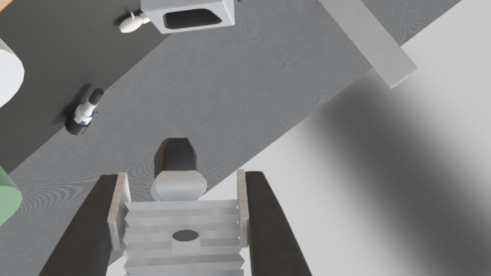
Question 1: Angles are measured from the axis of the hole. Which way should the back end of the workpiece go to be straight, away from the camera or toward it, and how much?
Away from the camera, 4.2 degrees.
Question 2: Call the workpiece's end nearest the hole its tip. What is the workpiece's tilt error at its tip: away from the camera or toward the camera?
The tip is off by 4.2° away from the camera.
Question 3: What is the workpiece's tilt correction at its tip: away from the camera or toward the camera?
The tip needs 4.2° toward the camera.
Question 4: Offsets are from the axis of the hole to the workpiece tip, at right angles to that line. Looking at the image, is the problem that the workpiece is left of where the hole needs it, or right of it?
It's left of it.
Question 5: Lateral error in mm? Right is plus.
-4.4 mm
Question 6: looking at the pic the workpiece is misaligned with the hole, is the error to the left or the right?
to the left
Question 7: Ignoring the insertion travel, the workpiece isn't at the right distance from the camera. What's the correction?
Bring it closer to the camera.
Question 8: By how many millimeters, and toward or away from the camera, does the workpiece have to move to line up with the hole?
20.8 mm toward the camera.
